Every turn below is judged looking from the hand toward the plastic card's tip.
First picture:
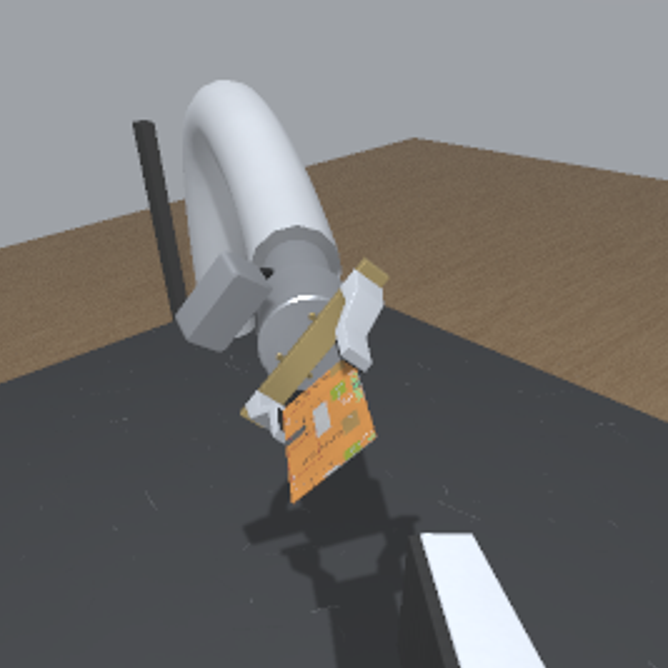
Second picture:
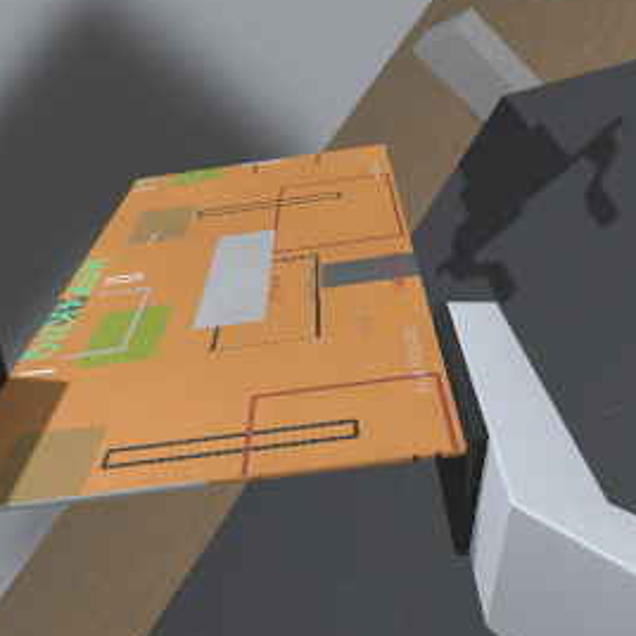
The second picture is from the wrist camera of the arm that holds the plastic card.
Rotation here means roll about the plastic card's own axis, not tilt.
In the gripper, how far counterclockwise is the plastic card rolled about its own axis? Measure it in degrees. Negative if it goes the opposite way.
9
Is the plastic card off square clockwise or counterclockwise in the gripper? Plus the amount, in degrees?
Counterclockwise, 9°
